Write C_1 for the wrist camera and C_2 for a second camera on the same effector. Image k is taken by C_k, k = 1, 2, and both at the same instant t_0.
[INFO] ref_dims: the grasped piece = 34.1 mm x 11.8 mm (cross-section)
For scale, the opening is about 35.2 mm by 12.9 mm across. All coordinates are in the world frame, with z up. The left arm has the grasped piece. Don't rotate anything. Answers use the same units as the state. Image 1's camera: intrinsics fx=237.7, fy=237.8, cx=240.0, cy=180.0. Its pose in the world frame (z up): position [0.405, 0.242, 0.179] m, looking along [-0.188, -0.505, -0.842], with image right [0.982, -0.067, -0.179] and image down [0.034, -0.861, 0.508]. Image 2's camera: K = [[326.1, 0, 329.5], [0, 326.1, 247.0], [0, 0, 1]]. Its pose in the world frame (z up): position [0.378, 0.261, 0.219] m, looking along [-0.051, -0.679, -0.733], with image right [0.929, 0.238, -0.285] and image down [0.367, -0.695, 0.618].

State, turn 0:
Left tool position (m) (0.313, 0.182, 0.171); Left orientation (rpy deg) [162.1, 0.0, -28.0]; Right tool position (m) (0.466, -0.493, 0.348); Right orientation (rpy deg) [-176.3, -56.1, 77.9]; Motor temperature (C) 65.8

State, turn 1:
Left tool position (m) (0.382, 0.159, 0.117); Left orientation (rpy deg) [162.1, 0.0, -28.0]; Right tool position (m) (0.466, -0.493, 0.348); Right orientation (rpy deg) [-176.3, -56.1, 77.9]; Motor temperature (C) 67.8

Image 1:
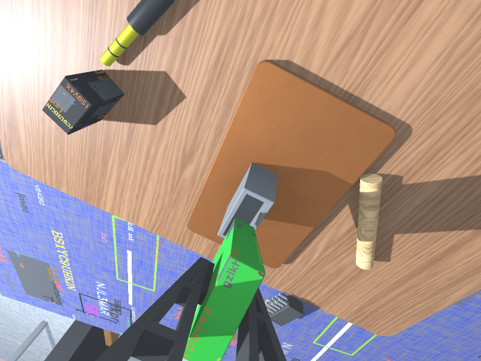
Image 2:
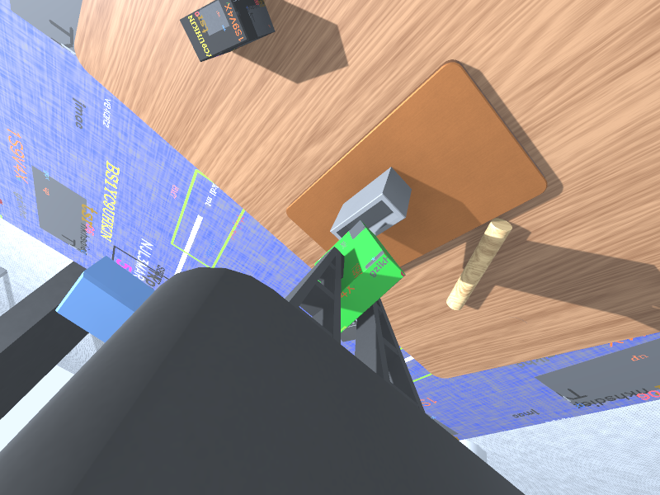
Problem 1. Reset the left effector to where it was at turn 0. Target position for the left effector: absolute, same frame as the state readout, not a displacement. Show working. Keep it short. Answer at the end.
Now at (0.382, 0.159, 0.117)
Move by (-0.069, 0.023, 0.054)
x: 0.382 - 0.069 = 0.313
y: 0.159 + 0.023 = 0.182
z: 0.117 + 0.054 = 0.171
Answer: (0.313, 0.182, 0.171)
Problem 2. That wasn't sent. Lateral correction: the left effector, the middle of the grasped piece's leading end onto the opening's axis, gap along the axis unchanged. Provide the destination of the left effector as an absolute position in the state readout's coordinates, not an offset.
(0.388, 0.169, 0.117)
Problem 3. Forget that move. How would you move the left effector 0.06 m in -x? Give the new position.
(0.322, 0.159, 0.117)
